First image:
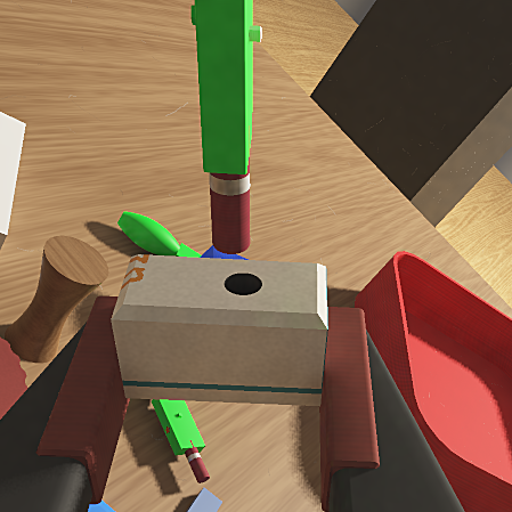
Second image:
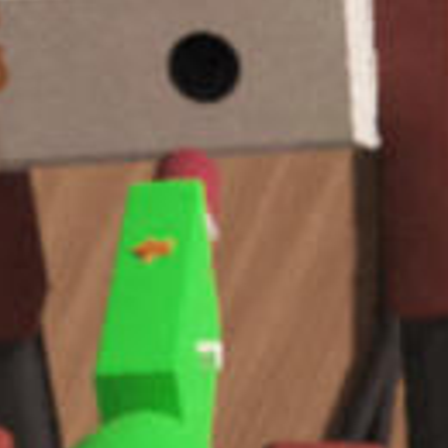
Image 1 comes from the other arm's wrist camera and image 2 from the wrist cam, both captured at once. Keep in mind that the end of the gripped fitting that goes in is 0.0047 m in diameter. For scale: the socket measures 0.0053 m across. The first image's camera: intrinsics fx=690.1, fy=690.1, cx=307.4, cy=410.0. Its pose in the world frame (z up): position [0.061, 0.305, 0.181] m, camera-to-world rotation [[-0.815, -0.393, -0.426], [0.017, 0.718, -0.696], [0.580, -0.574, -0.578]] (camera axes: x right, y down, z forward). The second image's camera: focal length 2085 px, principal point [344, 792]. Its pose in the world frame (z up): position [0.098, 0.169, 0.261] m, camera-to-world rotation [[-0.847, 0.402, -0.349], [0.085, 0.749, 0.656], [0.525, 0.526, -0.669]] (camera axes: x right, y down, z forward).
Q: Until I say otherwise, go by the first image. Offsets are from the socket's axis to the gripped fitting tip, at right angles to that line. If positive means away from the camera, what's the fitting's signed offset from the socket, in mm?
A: -4.0 mm
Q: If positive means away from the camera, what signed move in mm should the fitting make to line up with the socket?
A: +4.0 mm
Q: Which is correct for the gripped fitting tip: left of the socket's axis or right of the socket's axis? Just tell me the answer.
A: left
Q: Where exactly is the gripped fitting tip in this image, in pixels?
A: [231, 244]
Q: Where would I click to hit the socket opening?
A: [243, 283]
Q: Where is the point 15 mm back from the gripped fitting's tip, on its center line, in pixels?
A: [228, 124]
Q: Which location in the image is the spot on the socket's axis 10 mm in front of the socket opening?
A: [242, 219]
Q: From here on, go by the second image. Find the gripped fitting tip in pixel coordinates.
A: [186, 179]
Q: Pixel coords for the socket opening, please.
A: [204, 68]
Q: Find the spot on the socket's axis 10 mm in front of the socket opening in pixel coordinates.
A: [195, 127]
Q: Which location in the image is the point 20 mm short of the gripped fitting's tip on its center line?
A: [166, 323]
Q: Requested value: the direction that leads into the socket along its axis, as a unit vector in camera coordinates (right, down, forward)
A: [0.01, -0.66, 0.75]
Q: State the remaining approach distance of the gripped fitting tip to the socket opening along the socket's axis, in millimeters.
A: 8.8 mm
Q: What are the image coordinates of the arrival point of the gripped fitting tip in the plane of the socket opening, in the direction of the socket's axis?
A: [194, 125]
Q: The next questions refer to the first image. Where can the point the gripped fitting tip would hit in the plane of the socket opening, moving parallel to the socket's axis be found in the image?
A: [232, 301]
